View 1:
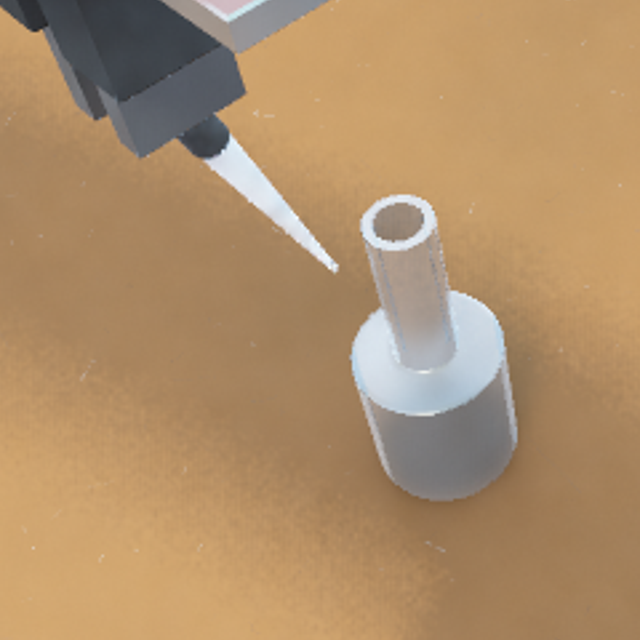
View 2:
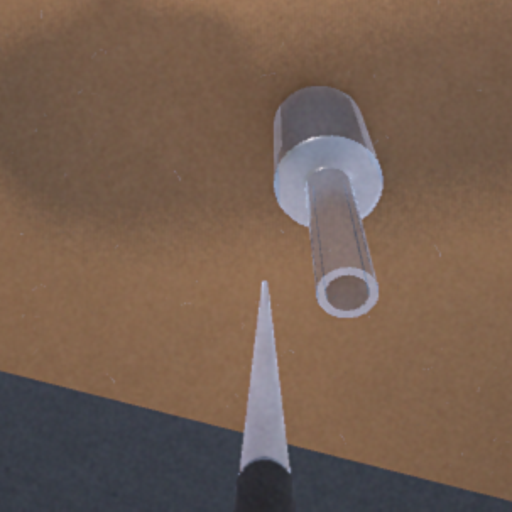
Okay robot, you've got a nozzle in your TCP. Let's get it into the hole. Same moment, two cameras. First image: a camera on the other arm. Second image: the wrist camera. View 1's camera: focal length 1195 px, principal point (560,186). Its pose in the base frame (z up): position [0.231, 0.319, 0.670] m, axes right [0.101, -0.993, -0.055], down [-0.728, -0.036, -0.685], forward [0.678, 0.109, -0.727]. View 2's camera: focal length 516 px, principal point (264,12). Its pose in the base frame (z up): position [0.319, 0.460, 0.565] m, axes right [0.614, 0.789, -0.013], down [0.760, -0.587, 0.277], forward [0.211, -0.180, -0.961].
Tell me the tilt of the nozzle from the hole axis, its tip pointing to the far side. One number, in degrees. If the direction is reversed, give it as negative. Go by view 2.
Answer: +17.3

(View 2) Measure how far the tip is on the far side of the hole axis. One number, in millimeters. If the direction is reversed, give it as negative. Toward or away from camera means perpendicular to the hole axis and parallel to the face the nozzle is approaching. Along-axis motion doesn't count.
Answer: -37.4

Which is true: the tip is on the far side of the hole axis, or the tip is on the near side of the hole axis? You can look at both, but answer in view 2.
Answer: Near side
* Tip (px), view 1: (335,269)
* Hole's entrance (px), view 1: (398,222)
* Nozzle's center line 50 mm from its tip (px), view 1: (225,156)
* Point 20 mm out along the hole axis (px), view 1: (386,170)
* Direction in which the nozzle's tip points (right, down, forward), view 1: [0.27, 0.49, 0.83]
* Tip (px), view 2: (264,283)
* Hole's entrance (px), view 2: (347,293)
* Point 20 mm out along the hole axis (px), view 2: (357,348)
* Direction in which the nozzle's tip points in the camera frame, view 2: [0.00, 0.02, 1.00]
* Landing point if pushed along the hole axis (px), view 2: (266,199)
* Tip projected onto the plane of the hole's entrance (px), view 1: (361,354)

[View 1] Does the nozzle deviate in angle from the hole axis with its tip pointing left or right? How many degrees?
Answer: Right, 15.5 deg

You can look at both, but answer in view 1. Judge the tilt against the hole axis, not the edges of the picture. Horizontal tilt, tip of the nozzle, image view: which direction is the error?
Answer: Right

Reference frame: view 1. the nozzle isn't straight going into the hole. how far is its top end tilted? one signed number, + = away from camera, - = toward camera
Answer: -8.0°

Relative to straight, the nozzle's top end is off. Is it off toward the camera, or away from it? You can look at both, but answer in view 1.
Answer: toward
